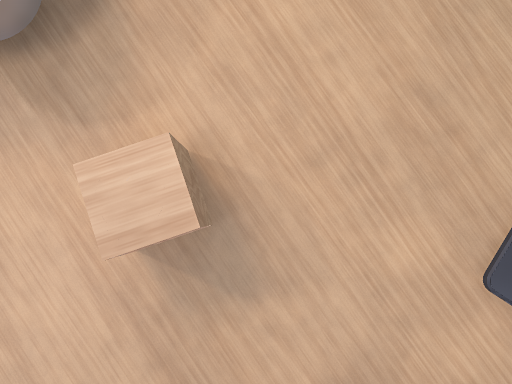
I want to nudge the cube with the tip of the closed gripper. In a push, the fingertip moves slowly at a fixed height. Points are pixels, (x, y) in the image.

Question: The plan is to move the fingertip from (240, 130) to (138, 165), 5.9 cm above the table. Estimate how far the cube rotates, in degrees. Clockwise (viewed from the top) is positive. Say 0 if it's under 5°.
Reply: -27
